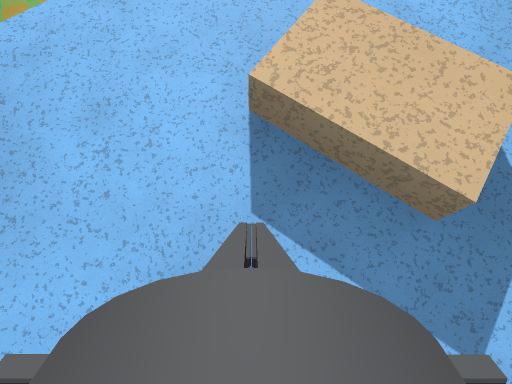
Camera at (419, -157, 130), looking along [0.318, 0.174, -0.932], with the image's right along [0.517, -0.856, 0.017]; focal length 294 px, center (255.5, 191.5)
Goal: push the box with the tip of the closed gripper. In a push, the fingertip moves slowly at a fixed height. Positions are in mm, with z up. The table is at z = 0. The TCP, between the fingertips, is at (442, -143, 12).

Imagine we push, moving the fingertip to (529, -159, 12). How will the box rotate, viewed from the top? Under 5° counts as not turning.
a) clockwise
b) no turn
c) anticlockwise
b
